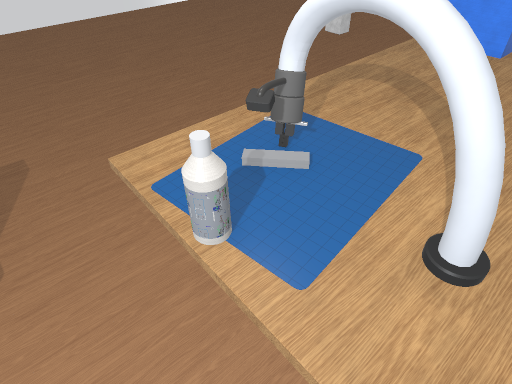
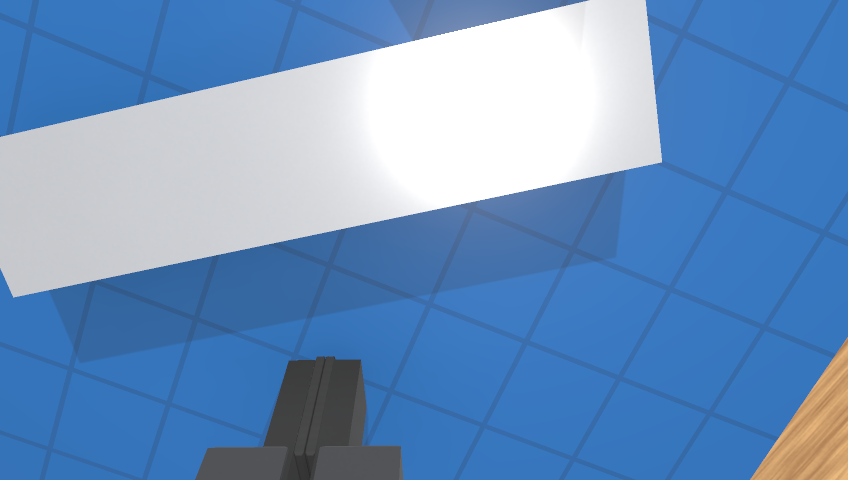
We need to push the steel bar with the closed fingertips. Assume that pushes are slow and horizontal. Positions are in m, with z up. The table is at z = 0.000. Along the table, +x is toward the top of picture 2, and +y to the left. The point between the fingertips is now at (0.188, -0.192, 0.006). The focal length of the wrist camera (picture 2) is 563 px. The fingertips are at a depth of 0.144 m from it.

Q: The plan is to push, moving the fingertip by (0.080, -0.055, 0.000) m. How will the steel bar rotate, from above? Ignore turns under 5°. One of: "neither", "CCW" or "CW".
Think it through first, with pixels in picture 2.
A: The push goes from (329, 379) to (566, 48).
In picture 2, it goes mostly up.
The center of mass is at (312, 149). Projected to the push's height, it's at (316, 147).
The push's line passes right of the center of mass.
Pushing up, right of the center of mass, turns it counterclockwise.
Answer: CCW

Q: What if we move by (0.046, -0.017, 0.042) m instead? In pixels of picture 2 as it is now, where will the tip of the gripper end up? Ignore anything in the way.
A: (372, 259)
